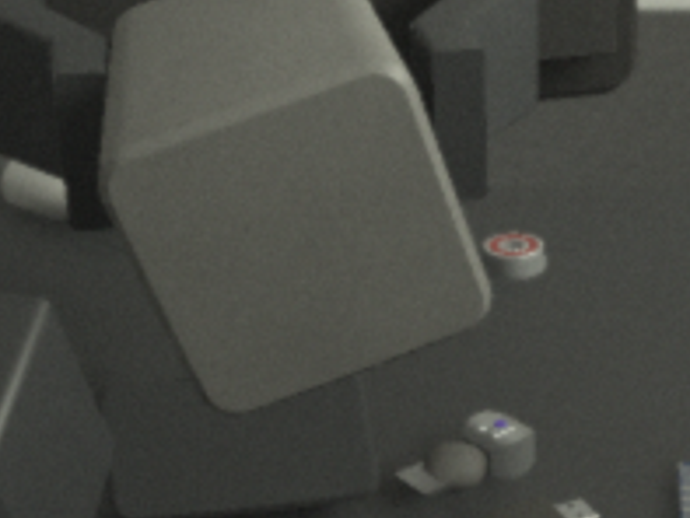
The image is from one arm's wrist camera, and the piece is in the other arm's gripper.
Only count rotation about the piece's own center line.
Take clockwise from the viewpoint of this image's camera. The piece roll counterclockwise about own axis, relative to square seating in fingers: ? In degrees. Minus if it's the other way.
17
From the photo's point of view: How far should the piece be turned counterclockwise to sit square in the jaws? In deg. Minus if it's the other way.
-17
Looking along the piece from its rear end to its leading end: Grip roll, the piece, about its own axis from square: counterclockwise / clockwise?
clockwise
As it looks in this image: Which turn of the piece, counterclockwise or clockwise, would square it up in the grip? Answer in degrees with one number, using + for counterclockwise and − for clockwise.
-17
